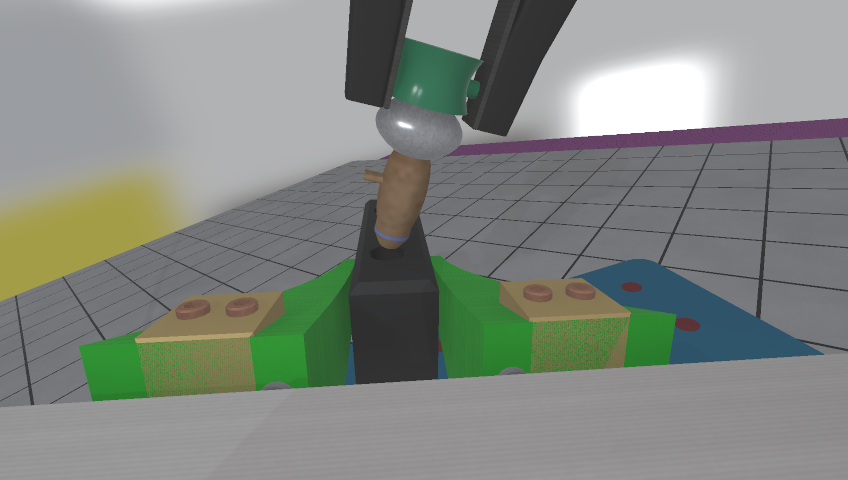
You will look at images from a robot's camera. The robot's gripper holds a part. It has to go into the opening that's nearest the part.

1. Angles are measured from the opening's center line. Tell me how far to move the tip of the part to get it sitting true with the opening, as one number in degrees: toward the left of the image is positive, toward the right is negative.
-15°
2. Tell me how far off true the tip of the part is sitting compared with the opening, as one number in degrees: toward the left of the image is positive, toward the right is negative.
15°
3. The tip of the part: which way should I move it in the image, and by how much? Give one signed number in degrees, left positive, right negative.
-15°
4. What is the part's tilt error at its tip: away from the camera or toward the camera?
The tip is off by 8° away from the camera.
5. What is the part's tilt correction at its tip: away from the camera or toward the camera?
The tip needs 8° toward the camera.
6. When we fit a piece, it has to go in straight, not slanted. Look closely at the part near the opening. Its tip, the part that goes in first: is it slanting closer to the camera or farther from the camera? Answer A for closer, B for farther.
B
